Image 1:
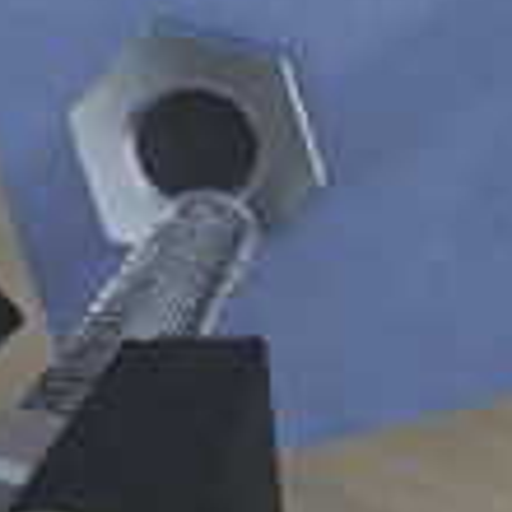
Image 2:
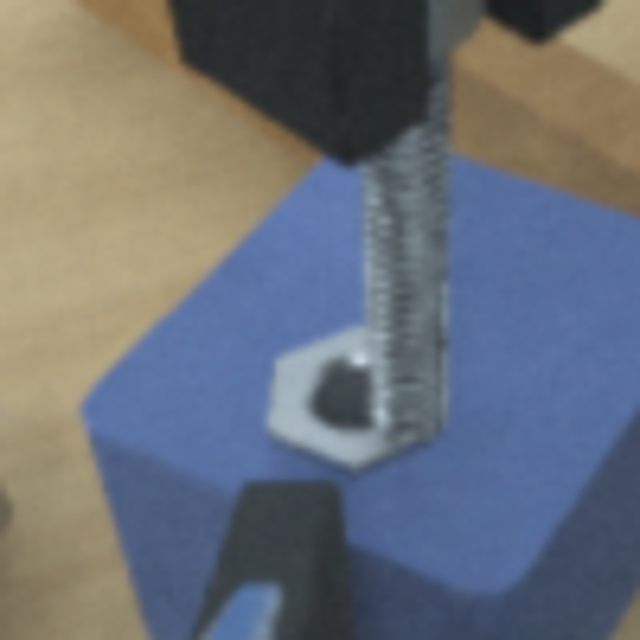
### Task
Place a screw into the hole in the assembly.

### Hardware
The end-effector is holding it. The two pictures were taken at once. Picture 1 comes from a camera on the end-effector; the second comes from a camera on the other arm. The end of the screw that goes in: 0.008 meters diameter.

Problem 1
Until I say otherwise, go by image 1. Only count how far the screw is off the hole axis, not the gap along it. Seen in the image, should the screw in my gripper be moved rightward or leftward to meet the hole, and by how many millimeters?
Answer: Leftward, 1.0 mm
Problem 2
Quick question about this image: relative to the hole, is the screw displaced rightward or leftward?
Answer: It's displaced rightward.
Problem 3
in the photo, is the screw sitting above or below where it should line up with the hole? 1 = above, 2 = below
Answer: 2
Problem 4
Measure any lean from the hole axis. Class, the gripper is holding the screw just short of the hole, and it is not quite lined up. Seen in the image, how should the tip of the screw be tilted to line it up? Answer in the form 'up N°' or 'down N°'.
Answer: down 3°
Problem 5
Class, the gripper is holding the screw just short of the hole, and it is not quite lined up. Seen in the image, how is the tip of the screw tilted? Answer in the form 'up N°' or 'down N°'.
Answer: up 3°
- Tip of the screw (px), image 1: [209, 235]
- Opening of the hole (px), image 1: [193, 150]
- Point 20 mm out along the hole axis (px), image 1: [123, 223]
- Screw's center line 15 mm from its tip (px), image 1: [161, 305]
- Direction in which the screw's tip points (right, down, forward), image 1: [0.02, -0.29, 0.96]
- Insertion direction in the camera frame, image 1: [0.03, -0.23, 0.97]
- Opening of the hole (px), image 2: [357, 392]
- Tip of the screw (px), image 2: [408, 417]
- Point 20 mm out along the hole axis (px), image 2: [340, 242]
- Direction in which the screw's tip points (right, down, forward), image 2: [-0.07, 0.62, 0.78]
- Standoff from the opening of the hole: 0.3 mm
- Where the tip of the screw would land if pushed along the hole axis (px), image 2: [409, 419]
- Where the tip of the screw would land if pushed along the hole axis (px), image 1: [210, 233]
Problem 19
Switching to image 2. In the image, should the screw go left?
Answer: Yes
